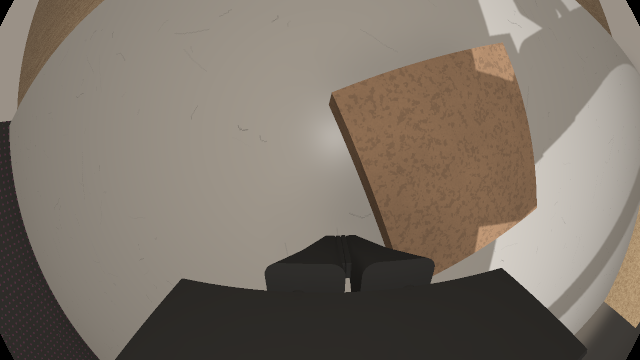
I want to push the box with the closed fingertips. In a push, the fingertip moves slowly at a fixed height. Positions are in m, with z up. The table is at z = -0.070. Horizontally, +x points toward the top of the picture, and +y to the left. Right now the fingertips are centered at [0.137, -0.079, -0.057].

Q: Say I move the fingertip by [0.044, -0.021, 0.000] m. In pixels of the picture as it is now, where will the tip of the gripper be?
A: [384, 159]

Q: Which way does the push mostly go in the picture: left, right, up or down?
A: up

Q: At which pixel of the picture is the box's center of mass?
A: [451, 157]

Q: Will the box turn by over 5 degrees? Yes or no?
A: Yes
